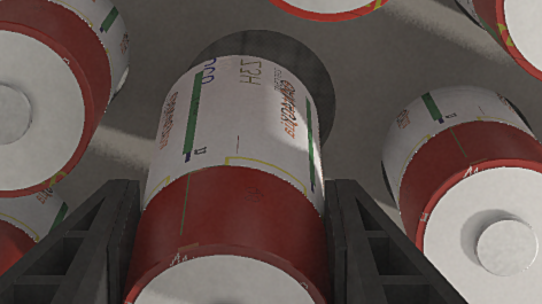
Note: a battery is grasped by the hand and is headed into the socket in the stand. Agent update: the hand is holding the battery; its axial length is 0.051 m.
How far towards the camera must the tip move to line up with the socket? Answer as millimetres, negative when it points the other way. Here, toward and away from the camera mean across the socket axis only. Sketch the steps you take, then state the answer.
Tip at (239, 124), socket at (257, 105)
Gap along the axis ≈ 10.2 mm
Pushed straight in, it lands at (240, 106)
Its miss has a component of 0.9 px farther from the camera
Scale that way ≈ 5.48 px/mm
Offset = 0.9 / 5.48 = 0.2 mm
So: +0.2
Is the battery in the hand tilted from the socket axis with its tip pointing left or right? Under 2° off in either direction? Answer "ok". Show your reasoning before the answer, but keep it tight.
Tip at (239, 124)
30 mm back along its center line: (232, 234)
If it were straight, that would be at (234, 194)
The difference has a component of 1.2 px left
At about 7.29 px/mm, that's 1.2 / 7.29 = 0.2 mm
Its back end leans asin(0.2 / 30) = 0° that way
So: ok
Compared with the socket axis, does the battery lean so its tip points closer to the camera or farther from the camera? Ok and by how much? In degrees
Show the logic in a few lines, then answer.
If it were straight, the battery would be seen about 18° from end-on
It's seen about 30° from end-on
Its back end leans 30 - 18 = 12° farther from the camera, so its tip points closer to the camera
So: 12° closer
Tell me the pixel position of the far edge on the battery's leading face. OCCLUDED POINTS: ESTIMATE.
(237, 190)
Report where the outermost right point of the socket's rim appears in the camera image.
(335, 109)
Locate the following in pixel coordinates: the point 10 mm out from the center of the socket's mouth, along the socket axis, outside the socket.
(257, 123)
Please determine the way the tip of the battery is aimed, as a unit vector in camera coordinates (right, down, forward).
[0.01, -0.39, 0.92]
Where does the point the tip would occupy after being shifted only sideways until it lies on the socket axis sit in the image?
(257, 124)
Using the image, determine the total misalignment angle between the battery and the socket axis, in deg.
12
